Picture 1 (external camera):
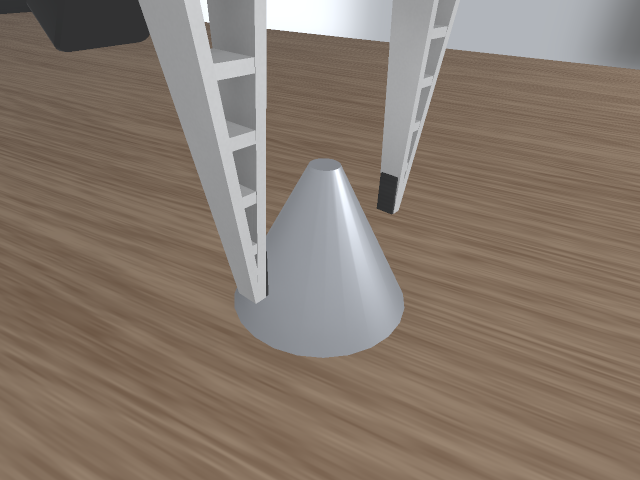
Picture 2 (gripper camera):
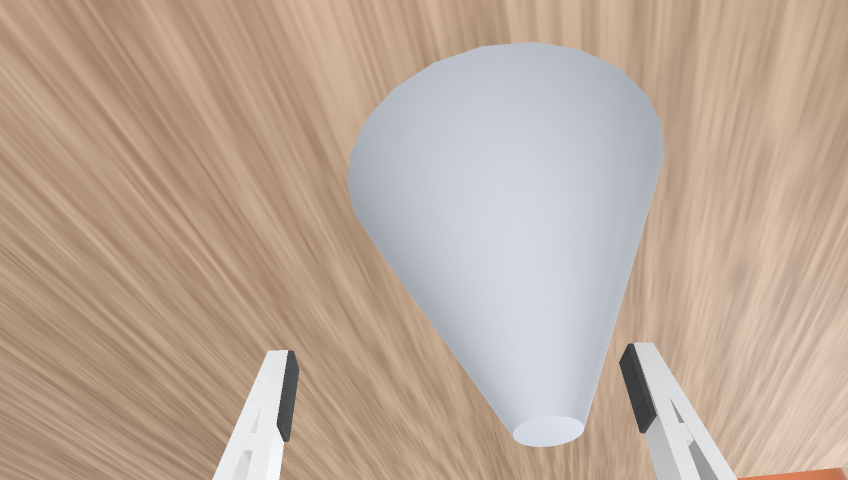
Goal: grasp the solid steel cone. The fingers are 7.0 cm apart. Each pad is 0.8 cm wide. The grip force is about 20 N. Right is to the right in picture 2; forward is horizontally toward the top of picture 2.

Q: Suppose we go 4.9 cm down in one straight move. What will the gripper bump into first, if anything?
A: The solid steel cone
